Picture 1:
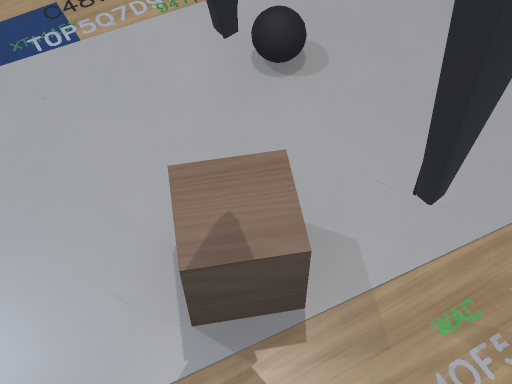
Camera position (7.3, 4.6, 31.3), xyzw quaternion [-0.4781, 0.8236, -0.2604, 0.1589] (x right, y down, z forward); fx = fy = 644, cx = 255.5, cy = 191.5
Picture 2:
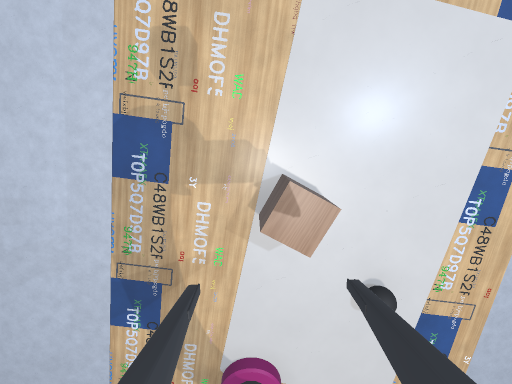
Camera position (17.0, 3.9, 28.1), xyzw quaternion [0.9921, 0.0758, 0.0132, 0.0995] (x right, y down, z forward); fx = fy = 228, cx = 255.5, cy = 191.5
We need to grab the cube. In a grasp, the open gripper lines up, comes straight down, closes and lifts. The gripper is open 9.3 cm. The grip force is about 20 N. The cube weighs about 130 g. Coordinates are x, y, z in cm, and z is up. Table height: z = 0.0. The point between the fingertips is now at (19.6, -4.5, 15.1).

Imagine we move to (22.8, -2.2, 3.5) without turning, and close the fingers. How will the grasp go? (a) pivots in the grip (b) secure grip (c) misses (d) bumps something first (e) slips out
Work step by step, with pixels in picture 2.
Open fingertips: (254, 209) and (337, 206)
Their height above the table: 3.5 cm
Way in: clear.
The fingers overlap it by 2.6 cm from their tips.
Width at the pads: 7.3 cm
Once gripped, the pads press on it about 25° from head-on.
Weight: about 130 g
Center of mass: (295, 212), 0.7 cm horizontally from the middle of where it's gripped
The pads can hold that.
Answer: b
